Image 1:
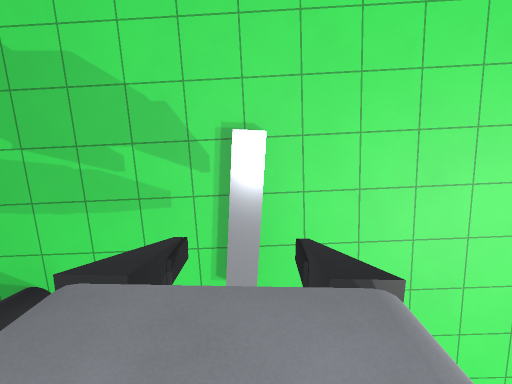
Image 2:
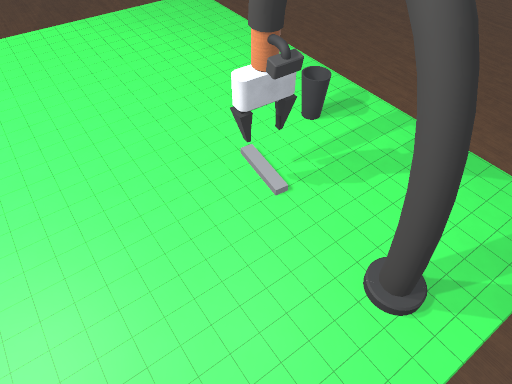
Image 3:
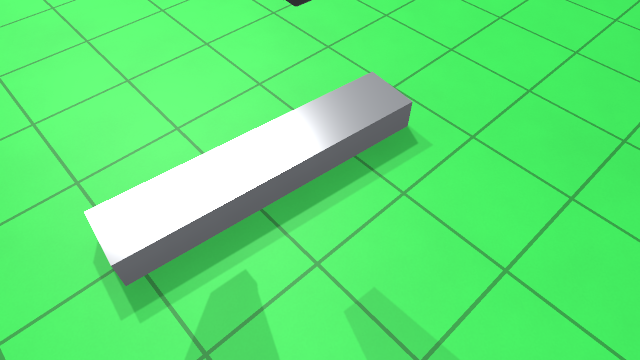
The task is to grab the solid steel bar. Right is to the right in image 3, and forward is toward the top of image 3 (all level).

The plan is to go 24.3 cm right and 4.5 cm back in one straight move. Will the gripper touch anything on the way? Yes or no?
Yes
